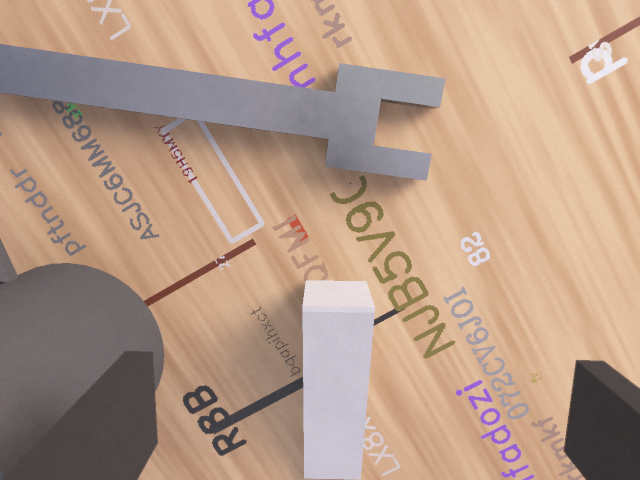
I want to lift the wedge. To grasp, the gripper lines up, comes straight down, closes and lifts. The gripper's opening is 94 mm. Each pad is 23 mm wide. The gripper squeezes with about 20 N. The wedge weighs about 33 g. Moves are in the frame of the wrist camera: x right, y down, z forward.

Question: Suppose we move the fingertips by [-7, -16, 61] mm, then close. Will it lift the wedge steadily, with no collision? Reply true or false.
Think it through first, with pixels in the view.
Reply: Open fingertips: [197, 293] and [458, 299]
Their height above the table: 20 mm
Way in: clear.
The fingers overlap it by 11 mm from their tips.
Width at the pads: 24 mm
Once gripped, the pads press on it head-on.
Weight: about 33 g
Center of mass: [335, 366], 28 mm horizontally from the middle of where it's gripped
The pads can hold that.
Answer: true

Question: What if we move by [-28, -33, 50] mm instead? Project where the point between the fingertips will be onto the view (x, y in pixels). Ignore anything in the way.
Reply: [265, 250]

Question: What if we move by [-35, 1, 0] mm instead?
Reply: [207, 405]

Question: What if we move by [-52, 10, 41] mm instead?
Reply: [187, 387]

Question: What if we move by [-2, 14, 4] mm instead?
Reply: [352, 453]

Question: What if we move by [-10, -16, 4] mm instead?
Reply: [316, 328]

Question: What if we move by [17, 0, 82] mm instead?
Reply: [385, 330]

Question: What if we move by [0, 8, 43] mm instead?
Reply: [349, 380]

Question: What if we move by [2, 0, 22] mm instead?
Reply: [363, 373]
